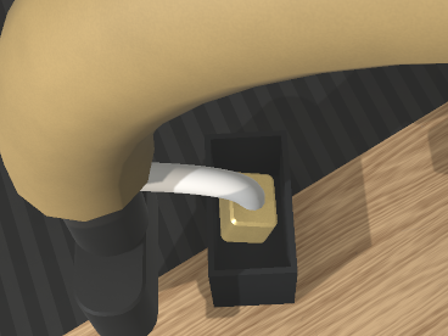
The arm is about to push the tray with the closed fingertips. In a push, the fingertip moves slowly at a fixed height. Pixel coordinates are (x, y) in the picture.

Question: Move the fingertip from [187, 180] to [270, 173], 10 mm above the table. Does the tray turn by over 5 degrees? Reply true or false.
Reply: true
